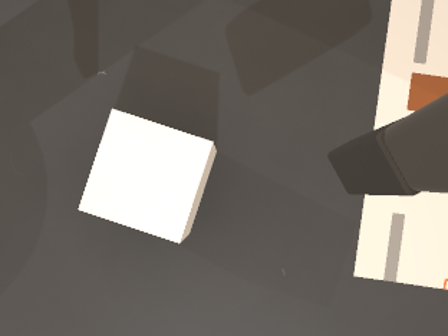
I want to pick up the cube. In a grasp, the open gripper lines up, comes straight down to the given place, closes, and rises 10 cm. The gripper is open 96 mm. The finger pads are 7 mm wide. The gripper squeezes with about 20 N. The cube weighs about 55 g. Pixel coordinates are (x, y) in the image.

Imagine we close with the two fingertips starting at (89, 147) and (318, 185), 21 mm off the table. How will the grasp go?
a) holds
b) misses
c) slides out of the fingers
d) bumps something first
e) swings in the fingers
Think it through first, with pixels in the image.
Way in: clear.
The fingers overlap it by 19 mm from their tips.
Width at the pads: 41 mm
Once gripped, the pads press on it about 10° from head-on.
Weight: about 55 g
Center of mass: (154, 177), 8 mm horizontally from the middle of where it's gripped
The pads can hold that.
Answer: a
